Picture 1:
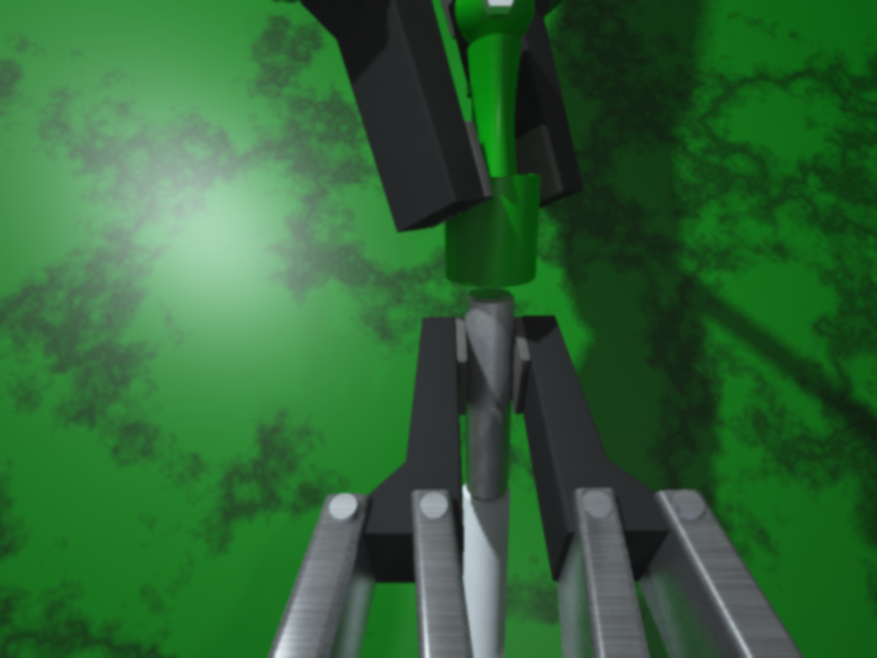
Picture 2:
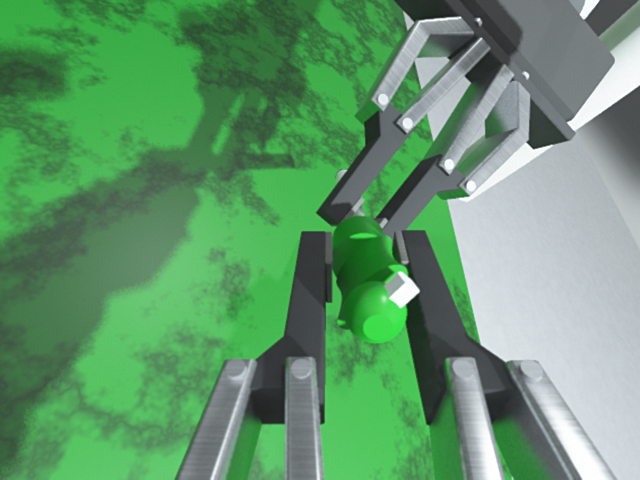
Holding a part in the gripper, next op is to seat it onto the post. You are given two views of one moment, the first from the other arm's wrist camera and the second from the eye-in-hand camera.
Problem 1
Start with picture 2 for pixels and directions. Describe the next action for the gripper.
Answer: It's lined up and straight, so guide it straight on.
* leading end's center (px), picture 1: (490, 276)
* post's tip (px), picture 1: (489, 293)
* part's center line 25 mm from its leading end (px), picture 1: (491, 168)
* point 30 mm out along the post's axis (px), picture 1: (491, 164)
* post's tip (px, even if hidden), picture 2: (357, 237)
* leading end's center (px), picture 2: (358, 241)
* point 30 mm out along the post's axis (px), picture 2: (364, 266)
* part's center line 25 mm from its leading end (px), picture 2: (363, 265)
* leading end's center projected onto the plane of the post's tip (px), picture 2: (357, 237)
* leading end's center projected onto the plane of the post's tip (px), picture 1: (489, 293)
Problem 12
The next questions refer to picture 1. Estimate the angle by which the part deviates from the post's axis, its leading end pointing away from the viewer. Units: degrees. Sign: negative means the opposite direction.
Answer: 0
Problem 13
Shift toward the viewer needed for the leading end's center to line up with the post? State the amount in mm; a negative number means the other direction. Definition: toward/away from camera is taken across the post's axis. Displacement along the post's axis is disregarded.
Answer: 0.0
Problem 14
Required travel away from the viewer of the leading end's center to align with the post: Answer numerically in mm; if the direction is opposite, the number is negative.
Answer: 0.0
